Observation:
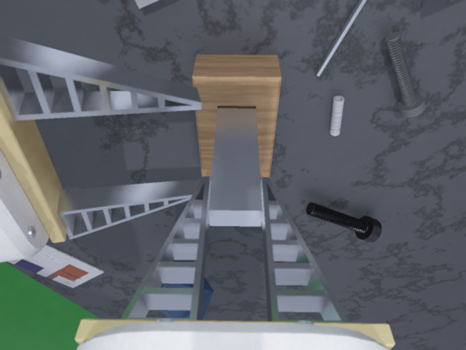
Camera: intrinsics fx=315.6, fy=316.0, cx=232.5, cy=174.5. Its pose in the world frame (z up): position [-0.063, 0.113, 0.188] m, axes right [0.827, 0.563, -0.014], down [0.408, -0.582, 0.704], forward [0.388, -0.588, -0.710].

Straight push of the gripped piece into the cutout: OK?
Yes. It's lined up and straight, so guide it straight in.

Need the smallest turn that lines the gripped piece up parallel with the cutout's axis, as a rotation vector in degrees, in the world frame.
[0, 0, 0]

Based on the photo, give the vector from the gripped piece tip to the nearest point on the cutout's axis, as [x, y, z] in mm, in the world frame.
[-0.1, 0.0, 0.0]
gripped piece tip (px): (236, 116)
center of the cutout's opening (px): (236, 113)
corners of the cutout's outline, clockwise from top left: (217, 105), (255, 106), (255, 121), (218, 121)
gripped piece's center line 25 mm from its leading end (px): (236, 143)
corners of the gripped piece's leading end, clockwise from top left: (217, 108), (255, 108), (255, 123), (218, 123)
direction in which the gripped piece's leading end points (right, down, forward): [0.02, -0.70, 0.71]
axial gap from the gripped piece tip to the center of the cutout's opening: 2 mm
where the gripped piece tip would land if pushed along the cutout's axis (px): (236, 113)
